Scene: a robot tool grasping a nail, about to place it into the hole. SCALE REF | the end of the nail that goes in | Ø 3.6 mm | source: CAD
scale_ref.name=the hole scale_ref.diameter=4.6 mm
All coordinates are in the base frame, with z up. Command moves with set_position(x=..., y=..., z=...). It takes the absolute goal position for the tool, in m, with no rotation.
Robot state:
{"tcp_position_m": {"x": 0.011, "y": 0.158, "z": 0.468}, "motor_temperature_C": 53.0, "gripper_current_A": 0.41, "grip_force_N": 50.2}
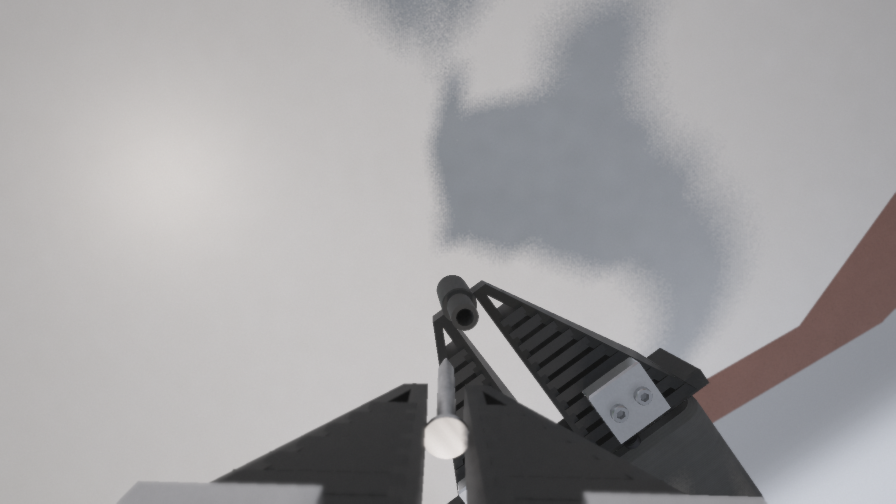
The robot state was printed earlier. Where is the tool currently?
{"x": 0.011, "y": 0.158, "z": 0.468}
